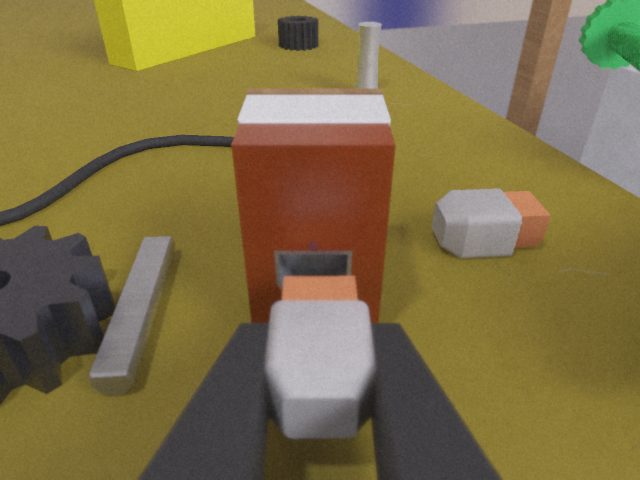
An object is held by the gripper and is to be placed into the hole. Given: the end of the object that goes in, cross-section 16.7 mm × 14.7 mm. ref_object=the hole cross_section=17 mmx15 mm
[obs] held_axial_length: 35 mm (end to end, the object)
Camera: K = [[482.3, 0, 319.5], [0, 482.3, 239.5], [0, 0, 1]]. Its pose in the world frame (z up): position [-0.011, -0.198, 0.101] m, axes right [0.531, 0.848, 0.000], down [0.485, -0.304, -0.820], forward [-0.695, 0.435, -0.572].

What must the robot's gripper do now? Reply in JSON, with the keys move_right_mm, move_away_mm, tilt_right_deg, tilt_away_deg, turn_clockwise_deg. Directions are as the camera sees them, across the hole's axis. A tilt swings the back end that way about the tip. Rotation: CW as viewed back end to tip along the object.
{"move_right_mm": -1.6, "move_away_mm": -1.4, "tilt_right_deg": 0, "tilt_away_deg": 4, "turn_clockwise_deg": 0}

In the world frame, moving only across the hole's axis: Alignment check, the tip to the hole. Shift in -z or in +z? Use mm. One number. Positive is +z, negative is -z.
1.4

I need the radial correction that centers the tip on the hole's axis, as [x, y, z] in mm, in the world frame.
[-0.8, -1.3, 1.4]

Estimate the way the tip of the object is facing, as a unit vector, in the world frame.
[-0.85, 0.53, -0.07]

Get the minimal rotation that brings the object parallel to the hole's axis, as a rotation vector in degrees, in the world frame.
[2, 3, 0]

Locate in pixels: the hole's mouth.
(313, 277)

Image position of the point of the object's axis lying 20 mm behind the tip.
(319, 359)

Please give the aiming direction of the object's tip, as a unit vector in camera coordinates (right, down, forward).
[-0.01, -0.52, 0.86]

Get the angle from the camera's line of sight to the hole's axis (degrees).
39.4

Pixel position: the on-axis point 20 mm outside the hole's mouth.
(312, 335)

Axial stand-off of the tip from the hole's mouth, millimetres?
6.8 mm

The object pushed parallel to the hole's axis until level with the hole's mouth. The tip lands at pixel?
(319, 282)
